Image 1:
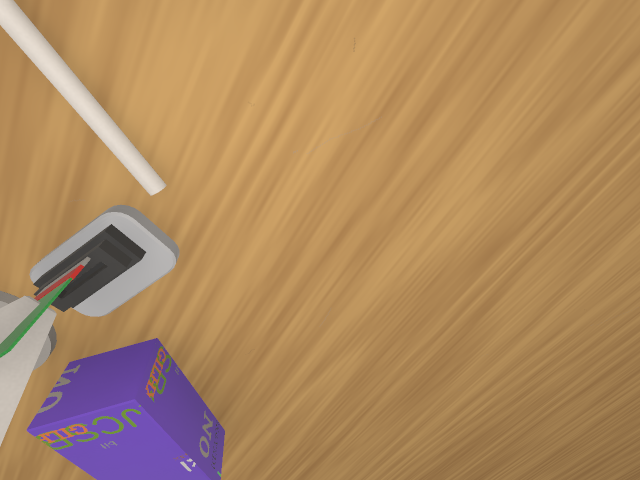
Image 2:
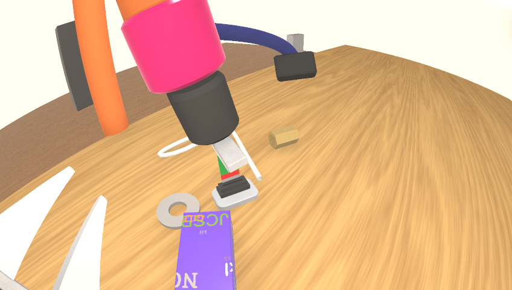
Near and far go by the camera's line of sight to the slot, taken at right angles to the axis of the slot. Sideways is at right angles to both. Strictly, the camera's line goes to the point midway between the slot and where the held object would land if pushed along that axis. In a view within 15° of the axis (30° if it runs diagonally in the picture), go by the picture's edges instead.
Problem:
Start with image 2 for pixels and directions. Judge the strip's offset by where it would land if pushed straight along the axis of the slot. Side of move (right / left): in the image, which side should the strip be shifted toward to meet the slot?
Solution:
Right

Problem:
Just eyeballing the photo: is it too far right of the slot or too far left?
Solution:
It's too far left.

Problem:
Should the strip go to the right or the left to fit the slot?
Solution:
It should go to the right.

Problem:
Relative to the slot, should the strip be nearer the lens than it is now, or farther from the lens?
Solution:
Nearer
